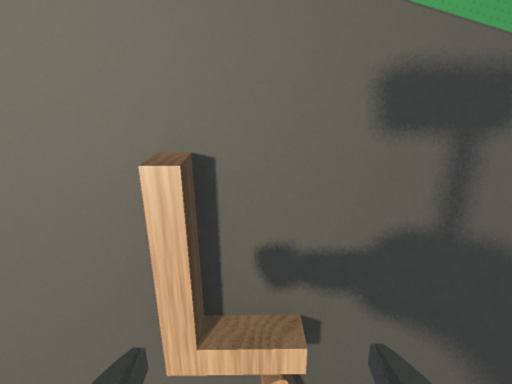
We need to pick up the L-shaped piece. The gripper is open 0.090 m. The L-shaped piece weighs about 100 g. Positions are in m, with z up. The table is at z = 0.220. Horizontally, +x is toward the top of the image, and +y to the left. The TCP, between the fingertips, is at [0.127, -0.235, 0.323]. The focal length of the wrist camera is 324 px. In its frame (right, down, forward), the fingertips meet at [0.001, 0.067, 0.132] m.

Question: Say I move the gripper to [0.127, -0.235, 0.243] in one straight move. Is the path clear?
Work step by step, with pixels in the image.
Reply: Path of the gripper's tip: [258, 355] to [256, 254]
Height above the table: 0.103 m to 0.023 m
After 0.070 m, a finger hits the L-shaped piece at [181, 256].
Answer: No

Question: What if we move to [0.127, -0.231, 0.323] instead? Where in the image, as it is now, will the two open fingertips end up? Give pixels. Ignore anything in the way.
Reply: [135, 357] and [357, 353]

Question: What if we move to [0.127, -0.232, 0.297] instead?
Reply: [157, 313] and [344, 310]

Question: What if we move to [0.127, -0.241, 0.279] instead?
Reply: [183, 290] and [351, 287]

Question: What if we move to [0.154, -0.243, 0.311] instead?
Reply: [166, 282] and [384, 279]

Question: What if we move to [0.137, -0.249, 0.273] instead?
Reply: [200, 267] and [365, 264]
